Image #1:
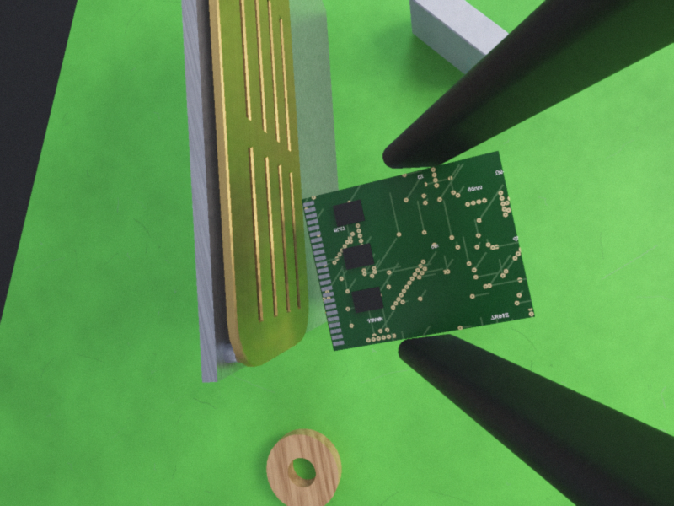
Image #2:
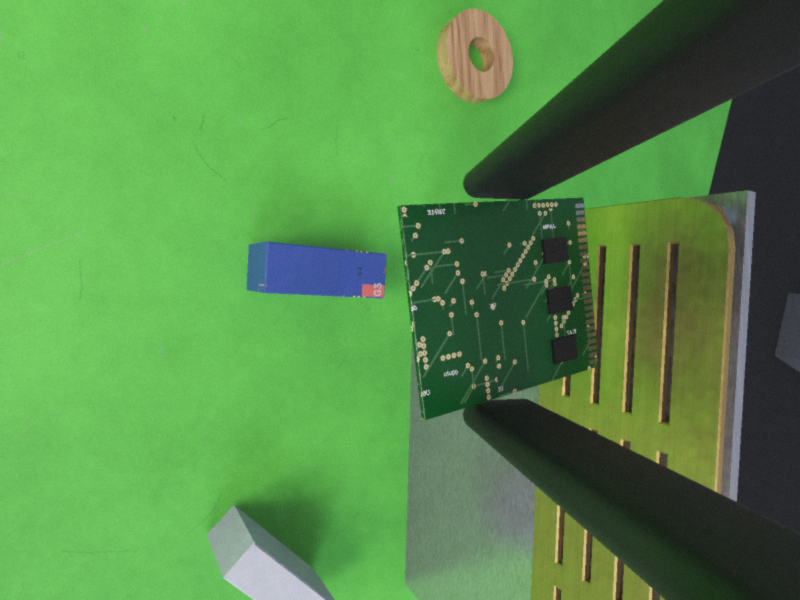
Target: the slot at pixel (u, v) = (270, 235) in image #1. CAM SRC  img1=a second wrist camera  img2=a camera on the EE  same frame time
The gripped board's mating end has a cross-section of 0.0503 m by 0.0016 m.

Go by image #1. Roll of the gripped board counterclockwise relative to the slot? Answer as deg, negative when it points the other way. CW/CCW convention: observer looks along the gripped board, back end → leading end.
+3.1
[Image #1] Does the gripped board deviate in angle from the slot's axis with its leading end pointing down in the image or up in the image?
Down
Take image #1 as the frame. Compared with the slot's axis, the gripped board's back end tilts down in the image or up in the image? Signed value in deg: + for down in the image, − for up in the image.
-7.7
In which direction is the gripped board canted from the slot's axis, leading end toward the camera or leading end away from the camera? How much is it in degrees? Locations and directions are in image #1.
1.2 deg toward
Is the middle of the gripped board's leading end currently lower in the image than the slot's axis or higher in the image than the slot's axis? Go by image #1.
Lower
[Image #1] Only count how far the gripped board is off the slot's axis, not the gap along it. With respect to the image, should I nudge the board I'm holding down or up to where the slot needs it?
up
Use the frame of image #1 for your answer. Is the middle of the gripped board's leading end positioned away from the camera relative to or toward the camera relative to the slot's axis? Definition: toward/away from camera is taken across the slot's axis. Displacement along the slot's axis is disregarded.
Away
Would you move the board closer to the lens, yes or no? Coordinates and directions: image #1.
Yes
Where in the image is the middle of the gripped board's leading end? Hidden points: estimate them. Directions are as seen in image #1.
x=317, y=275
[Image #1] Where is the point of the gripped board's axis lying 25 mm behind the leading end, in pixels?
x=393, y=259
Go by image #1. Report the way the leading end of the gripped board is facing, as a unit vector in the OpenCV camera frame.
[-0.96, 0.21, 0.19]
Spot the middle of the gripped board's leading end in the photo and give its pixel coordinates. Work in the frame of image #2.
x=589, y=283
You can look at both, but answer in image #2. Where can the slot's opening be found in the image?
x=631, y=329
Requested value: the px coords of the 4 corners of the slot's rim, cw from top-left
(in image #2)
x=632, y=245, x=638, y=244, x=630, y=413, x=623, y=411
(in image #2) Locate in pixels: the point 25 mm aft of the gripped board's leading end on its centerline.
x=528, y=293
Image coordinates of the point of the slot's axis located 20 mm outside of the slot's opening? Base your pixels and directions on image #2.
x=588, y=331
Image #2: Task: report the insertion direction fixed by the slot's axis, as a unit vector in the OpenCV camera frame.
[0.85, 0.00, 0.53]
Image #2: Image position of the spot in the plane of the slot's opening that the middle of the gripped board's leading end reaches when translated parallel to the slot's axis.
x=616, y=283
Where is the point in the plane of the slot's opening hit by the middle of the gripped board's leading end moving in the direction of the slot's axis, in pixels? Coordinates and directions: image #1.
x=279, y=277
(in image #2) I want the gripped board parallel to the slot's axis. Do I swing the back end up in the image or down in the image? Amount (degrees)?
7.7 deg up
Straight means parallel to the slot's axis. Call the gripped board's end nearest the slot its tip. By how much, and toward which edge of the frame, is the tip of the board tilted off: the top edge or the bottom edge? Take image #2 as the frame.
7.7° toward the top edge
